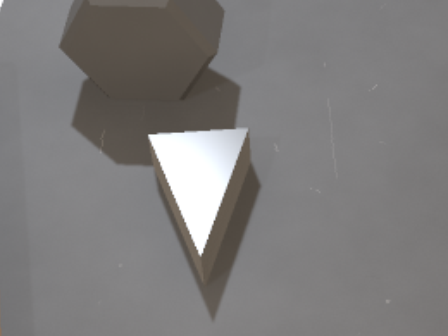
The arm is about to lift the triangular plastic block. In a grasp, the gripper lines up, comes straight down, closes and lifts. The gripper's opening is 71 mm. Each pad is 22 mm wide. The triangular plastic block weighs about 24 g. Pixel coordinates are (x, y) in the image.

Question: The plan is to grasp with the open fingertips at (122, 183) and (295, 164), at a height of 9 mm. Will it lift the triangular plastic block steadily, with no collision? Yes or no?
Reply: Yes
